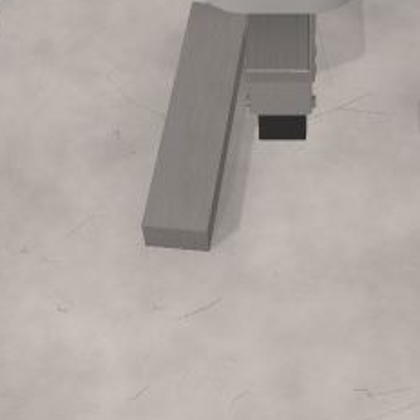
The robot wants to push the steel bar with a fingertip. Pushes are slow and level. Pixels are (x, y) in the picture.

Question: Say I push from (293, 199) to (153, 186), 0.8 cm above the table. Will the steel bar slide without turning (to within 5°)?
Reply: No.
